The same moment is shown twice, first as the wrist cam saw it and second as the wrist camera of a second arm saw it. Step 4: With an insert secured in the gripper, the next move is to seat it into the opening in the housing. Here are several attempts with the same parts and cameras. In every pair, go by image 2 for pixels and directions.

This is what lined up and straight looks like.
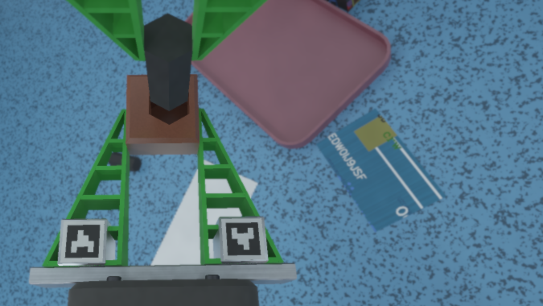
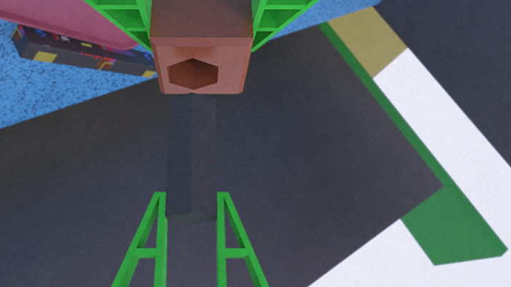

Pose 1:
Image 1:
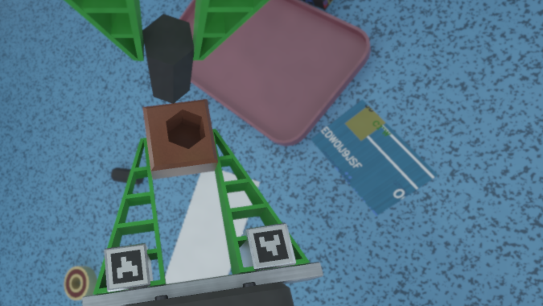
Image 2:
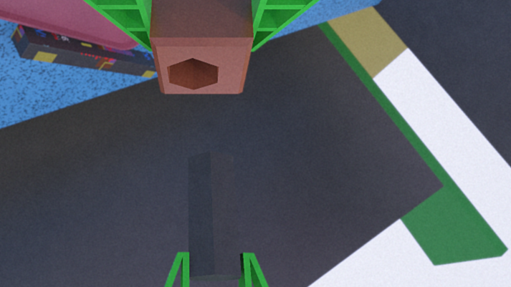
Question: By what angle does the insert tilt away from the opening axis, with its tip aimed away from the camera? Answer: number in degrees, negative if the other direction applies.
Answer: 6

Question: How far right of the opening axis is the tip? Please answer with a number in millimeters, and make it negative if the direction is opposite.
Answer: 5.8
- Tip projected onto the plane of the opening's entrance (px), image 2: (210, 89)
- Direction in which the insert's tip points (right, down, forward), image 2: [-0.02, -0.89, 0.45]

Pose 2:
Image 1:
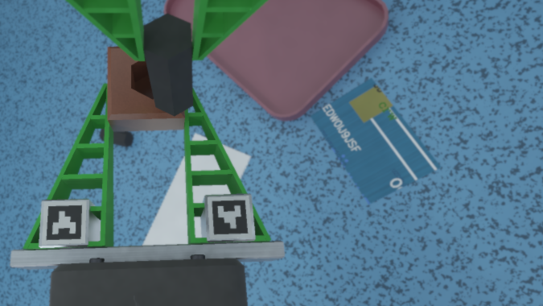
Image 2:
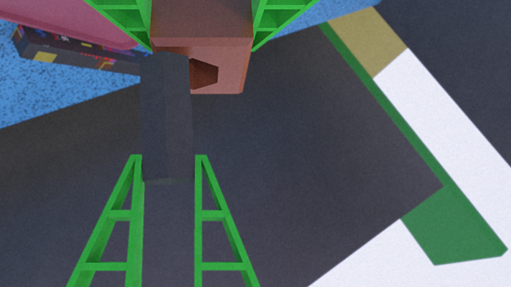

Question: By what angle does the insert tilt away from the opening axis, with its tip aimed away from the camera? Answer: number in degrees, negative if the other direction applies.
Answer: -9

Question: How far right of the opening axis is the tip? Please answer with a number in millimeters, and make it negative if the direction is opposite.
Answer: -8.9
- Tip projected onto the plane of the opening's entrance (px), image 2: (165, 57)
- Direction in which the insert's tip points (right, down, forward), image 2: [-0.06, -0.98, 0.21]

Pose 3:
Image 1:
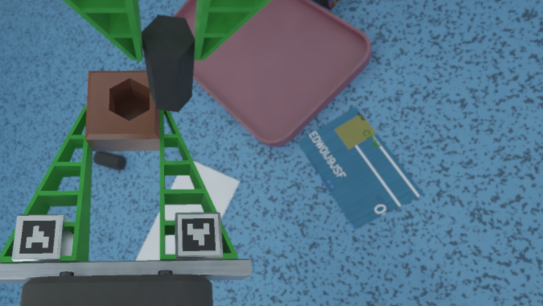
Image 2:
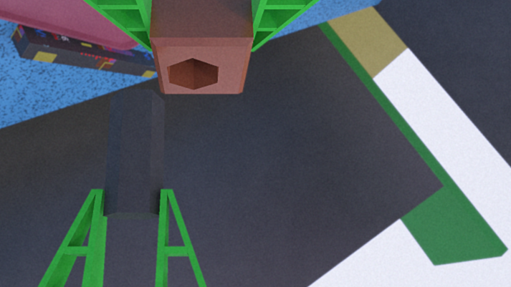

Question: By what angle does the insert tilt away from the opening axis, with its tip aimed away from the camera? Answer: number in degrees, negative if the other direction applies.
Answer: -2

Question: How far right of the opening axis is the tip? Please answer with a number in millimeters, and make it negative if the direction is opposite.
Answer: -17.2
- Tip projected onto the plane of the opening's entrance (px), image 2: (140, 70)
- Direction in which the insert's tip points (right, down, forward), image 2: [-0.02, -0.95, 0.32]

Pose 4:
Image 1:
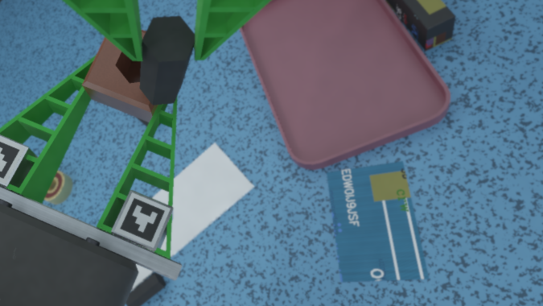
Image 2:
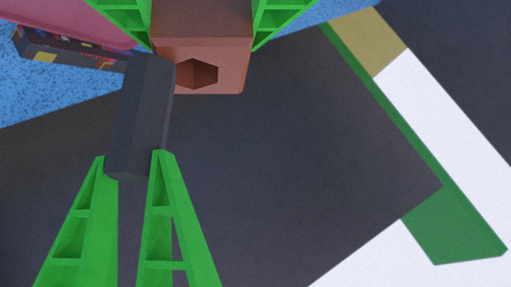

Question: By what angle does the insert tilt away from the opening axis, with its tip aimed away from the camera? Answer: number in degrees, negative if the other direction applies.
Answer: -4

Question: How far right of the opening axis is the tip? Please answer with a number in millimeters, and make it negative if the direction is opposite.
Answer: -12.8
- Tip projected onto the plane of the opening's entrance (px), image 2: (153, 63)
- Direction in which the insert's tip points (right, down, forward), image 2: [0.12, -0.95, 0.30]

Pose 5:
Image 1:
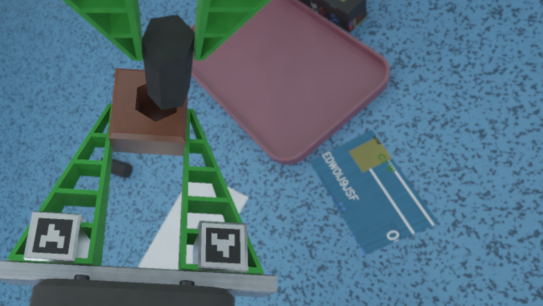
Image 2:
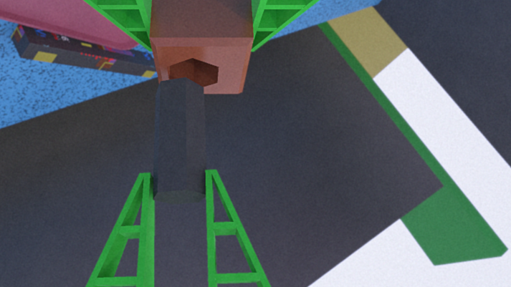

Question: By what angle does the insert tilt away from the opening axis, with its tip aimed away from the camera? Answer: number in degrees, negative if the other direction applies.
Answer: 2

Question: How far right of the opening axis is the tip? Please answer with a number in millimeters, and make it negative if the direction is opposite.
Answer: -4.4
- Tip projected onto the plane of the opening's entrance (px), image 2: (179, 77)
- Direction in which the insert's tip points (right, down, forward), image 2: [-0.03, -0.92, 0.40]
